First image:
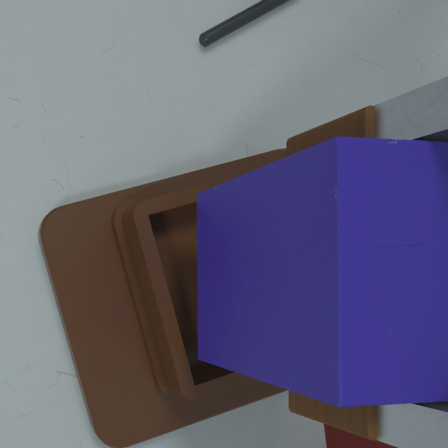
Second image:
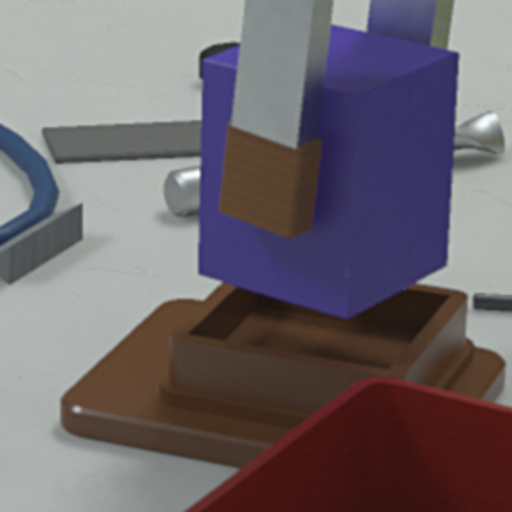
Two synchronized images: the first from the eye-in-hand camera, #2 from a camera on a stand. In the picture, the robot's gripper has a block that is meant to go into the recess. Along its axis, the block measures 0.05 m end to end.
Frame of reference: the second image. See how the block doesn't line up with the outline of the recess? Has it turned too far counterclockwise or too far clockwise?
clockwise
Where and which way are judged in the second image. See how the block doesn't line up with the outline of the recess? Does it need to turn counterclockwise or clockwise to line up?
counterclockwise
